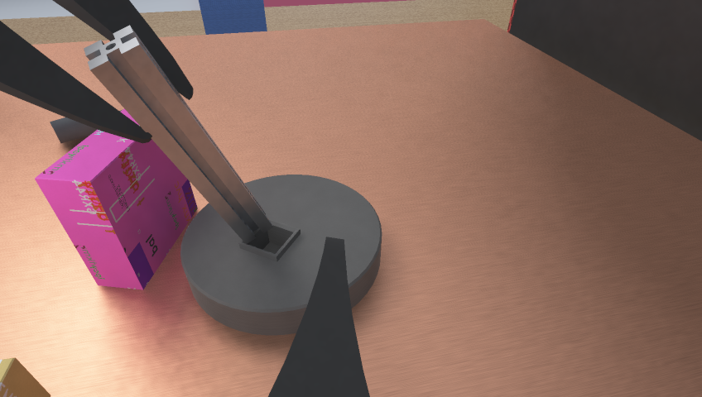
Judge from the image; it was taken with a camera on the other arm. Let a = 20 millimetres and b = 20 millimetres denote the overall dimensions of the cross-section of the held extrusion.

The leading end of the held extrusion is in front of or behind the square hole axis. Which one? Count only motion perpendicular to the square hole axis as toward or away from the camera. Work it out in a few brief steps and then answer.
Tip at [254, 225], square hole at [270, 235]
Gap along the axis ≈ 4.7 mm
Pushed straight in, it lands at [255, 230]
Its miss has a component of 8.1 px away from the viewer
Scale that way ≈ 1.02 px/mm
Offset = 8.1 / 1.02 = 7.9 mm
Answer: Behind
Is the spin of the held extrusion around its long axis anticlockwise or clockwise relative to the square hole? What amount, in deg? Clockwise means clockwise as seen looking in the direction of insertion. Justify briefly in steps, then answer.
Across its tip, its midline runs from [240, 233] to [267, 216]
Matched to the square hole, that would run from [246, 238] to [261, 212]
So it's rolled about 35° clockwise
Answer: Clockwise, 35°
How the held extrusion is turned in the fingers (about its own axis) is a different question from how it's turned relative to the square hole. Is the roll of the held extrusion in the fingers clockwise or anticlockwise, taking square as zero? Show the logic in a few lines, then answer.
Across its tip, its midline runs from [240, 233] to [267, 216]
Square in the fingers, that would run from [245, 237] to [262, 213]
So it's rolled about 30° clockwise
Answer: Clockwise
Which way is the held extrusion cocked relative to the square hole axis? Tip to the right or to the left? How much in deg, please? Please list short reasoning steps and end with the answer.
Tip at [254, 225]
50 mm back along its center line: [216, 178]
If it were straight, that would be at [241, 160]
The difference has a component of 27.0 px to the left
At about 1.85 px/mm, that's 27.0 / 1.85 = 14.6 mm
Its top leans asin(14.6 / 50) = 17° that way, so its tip points to the right
Answer: Right, 17°
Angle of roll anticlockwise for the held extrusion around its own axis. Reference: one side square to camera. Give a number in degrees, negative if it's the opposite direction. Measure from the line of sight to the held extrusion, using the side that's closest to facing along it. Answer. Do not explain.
-7
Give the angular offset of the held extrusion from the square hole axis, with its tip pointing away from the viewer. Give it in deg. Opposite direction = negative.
12
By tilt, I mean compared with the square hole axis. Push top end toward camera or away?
away
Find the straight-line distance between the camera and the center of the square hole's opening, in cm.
26.9 cm
